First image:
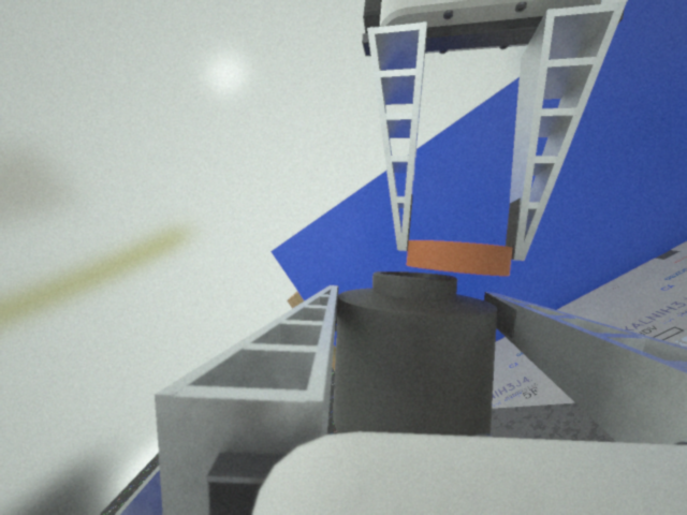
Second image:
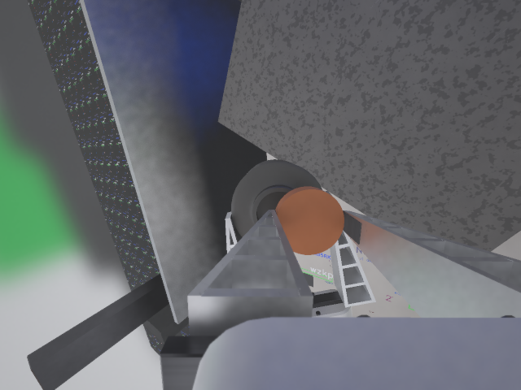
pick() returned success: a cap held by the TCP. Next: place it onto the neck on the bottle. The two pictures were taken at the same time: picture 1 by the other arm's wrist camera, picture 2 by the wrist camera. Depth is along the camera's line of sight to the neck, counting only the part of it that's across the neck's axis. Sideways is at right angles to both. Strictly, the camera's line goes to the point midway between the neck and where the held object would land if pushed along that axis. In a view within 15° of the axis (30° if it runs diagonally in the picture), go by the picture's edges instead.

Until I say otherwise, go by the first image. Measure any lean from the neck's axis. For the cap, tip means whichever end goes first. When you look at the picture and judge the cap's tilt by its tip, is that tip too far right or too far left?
The tip is too far left.
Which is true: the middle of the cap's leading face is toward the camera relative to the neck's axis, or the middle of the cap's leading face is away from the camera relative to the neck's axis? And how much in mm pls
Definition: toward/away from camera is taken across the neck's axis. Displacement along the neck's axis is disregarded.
Toward, 0.1 mm
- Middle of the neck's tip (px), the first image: (413, 274)
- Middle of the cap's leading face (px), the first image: (454, 270)
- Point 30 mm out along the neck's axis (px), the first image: (416, 223)
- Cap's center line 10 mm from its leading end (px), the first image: (456, 252)
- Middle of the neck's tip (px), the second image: (279, 213)
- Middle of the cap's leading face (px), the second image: (305, 217)
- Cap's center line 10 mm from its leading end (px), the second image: (308, 221)
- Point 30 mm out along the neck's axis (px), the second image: (281, 225)
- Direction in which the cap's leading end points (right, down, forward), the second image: [-0.02, -0.19, 0.98]
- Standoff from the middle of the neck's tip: 3.9 mm
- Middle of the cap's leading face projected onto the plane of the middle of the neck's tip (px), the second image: (305, 216)
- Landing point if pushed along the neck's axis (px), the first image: (454, 276)
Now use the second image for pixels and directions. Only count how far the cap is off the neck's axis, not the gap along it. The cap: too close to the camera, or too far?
Too far
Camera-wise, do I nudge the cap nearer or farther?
nearer
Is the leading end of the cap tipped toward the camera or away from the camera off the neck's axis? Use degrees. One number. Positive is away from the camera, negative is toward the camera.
-1
